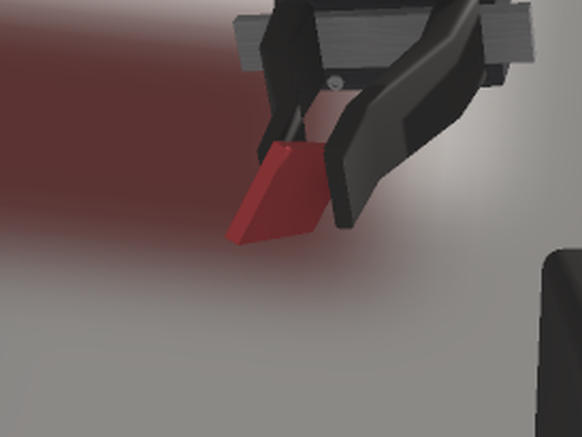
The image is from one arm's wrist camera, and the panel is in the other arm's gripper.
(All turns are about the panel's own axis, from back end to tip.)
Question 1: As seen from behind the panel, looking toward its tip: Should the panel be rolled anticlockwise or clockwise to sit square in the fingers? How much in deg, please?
Clockwise, 29°
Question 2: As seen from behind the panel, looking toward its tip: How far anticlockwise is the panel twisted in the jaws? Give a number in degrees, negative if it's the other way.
29
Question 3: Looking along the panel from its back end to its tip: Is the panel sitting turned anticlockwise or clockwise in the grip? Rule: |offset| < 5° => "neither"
Anticlockwise
